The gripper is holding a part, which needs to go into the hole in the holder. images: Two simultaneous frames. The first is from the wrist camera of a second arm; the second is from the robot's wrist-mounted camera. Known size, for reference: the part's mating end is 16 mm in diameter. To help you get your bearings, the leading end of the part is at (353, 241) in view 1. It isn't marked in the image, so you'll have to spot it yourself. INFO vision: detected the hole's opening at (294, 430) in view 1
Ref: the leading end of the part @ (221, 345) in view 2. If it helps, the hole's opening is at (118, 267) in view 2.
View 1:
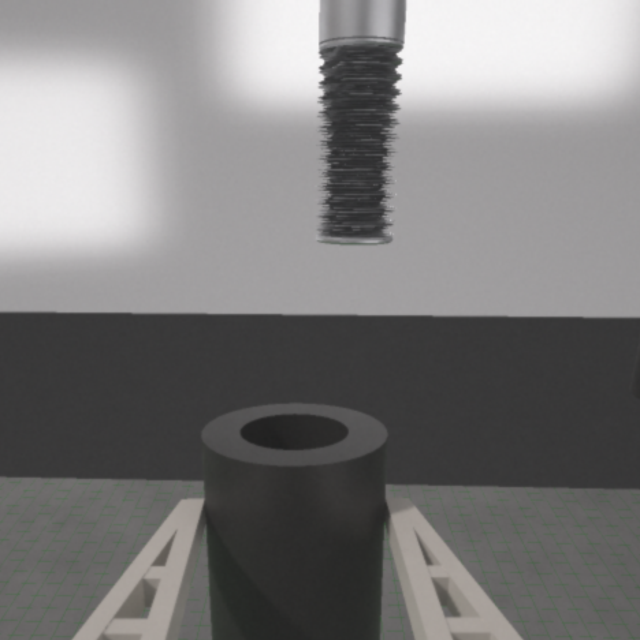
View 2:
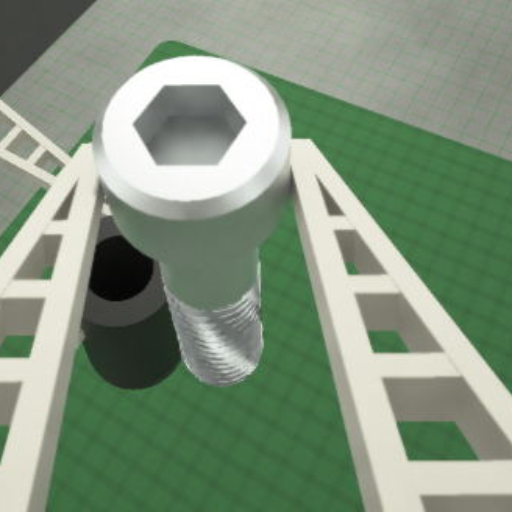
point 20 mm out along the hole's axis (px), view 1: (293, 304)
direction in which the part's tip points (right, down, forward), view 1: [0.00, 0.94, 0.33]
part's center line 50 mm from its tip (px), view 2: (202, 213)
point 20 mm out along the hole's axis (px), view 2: (108, 227)
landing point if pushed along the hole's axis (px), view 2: (223, 392)
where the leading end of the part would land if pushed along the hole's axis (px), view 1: (351, 372)
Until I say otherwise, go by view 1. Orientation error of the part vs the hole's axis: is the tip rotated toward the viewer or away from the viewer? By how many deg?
away, 2°
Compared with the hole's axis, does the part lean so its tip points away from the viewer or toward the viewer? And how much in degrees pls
away, 2°
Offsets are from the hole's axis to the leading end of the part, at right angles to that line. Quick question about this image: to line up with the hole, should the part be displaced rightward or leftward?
It should be displaced leftward.
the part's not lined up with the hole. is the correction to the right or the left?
to the left
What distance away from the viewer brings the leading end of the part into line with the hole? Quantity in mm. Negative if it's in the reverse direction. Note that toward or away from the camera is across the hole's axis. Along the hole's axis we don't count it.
-37
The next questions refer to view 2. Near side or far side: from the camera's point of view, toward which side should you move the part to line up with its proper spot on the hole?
Far side
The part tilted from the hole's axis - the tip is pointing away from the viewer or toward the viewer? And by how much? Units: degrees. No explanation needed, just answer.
toward, 1°
